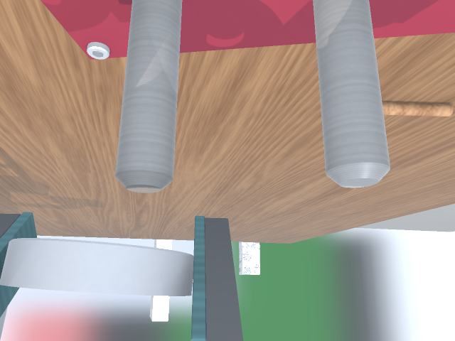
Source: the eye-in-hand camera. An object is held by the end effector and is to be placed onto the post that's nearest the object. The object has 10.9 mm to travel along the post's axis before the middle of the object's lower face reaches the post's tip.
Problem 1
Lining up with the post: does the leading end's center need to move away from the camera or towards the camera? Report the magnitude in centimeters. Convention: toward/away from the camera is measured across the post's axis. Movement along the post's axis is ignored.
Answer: 0.10 cm away
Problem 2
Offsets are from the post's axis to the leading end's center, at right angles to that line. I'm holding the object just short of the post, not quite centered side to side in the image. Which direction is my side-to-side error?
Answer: Leftward.
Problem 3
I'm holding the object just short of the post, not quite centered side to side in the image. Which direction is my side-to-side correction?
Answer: Rightward.
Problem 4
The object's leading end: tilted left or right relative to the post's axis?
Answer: right
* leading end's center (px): (108, 249)
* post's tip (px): (143, 188)
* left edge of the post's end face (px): (125, 187)
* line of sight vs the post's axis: 76.5°
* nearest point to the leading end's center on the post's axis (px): (139, 250)
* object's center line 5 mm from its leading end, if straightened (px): (105, 281)
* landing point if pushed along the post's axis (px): (114, 185)
